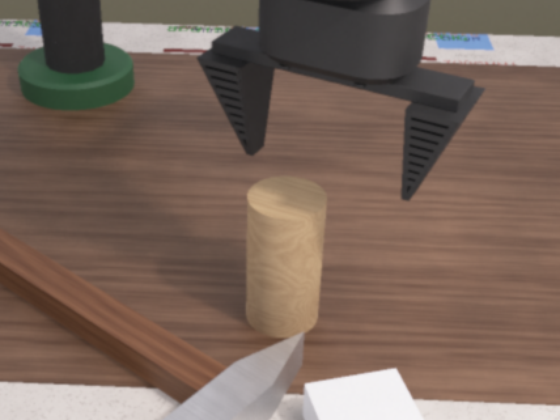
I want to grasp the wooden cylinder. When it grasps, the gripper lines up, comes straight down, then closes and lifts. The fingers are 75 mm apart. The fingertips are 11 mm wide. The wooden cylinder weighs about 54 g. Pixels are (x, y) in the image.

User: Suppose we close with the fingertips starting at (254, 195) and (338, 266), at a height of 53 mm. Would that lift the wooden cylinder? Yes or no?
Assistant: Yes
